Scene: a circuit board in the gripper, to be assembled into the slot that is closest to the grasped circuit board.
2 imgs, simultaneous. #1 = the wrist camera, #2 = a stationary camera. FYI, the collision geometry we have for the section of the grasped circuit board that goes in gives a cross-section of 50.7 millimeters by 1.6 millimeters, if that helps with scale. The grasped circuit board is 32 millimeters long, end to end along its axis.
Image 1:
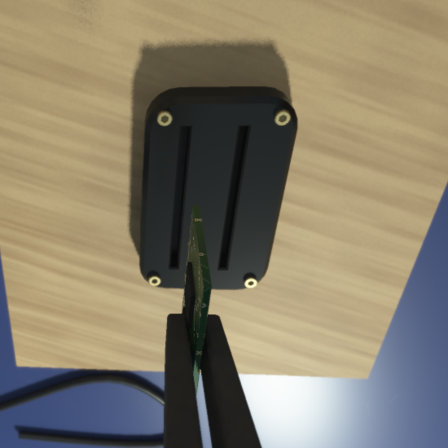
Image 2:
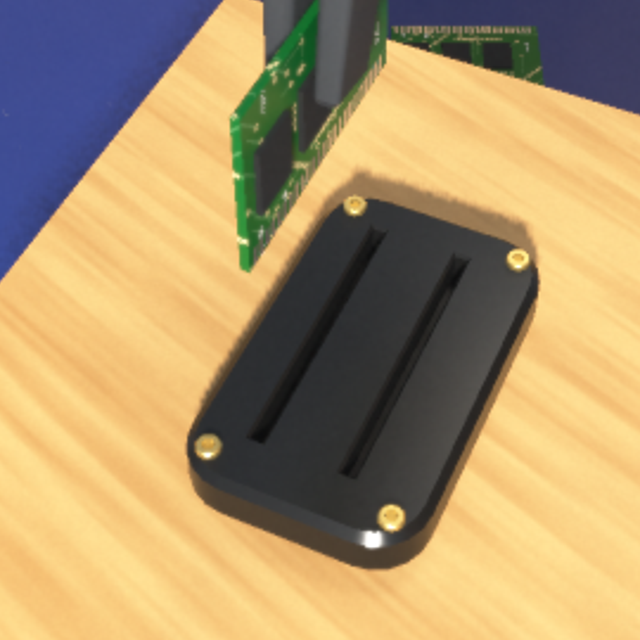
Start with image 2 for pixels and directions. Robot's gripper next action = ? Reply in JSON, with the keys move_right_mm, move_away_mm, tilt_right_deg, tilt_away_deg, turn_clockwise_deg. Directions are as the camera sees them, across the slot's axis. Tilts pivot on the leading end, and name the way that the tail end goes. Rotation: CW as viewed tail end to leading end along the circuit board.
{"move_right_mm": 0.1, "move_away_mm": 0.0, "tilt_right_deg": 0, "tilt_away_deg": 0, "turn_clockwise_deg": 0}
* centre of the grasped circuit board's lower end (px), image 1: (187, 286)
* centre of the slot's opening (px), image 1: (179, 203)
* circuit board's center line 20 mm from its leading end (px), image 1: (192, 339)
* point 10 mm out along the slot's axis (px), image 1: (181, 220)
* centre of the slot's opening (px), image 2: (321, 327)
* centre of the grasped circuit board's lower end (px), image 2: (318, 160)
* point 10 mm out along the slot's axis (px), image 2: (320, 291)
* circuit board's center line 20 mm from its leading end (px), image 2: (316, 66)
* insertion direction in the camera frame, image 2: [-0.02, 0.70, 0.72]
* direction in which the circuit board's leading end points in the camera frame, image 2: [-0.02, 0.69, 0.72]
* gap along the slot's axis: 42.6 mm
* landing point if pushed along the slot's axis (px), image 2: (320, 327)
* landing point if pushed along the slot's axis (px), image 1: (178, 203)
